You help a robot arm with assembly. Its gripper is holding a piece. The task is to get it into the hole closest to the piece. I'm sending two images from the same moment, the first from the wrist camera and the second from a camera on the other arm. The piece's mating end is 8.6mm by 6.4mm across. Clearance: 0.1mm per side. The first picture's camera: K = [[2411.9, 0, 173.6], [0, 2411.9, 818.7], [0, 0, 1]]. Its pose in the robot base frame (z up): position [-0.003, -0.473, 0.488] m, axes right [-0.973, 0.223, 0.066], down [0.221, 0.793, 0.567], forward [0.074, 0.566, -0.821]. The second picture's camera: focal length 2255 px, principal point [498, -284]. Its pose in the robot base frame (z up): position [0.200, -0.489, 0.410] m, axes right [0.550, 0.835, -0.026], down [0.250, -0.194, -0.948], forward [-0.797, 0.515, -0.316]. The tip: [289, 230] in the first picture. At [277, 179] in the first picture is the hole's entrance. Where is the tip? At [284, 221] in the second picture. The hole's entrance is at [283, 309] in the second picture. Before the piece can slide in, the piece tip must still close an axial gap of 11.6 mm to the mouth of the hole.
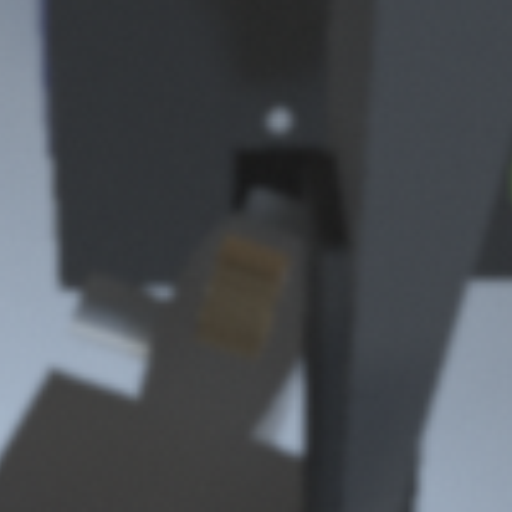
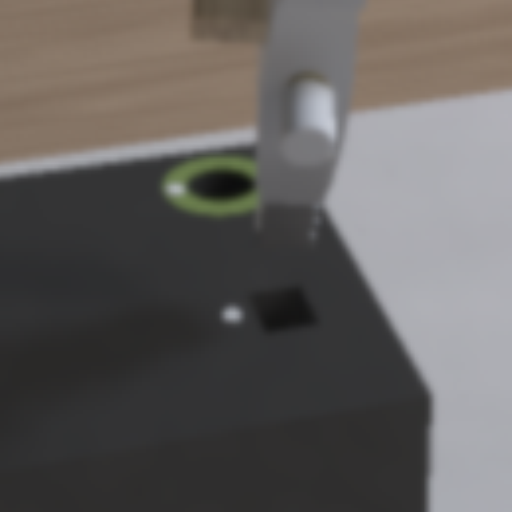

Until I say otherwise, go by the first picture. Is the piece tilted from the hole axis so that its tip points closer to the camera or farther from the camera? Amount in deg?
Farther, 4°
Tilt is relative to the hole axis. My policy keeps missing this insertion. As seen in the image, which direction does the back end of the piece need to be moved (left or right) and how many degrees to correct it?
Right, 17 degrees
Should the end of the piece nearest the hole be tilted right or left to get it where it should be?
left
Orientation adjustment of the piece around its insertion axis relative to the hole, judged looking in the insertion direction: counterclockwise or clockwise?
counterclockwise
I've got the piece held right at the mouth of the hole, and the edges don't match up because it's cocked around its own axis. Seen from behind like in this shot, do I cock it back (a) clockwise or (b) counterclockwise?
b
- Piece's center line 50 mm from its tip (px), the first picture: [162, 499]
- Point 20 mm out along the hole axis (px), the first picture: [298, 270]
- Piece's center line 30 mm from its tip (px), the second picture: [308, 29]
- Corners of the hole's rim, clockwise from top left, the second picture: [246, 294], [300, 285], [320, 324], [265, 333]
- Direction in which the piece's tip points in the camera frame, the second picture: [-0.14, 0.83, 0.54]
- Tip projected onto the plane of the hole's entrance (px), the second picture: [283, 309]
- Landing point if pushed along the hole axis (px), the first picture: [276, 179]
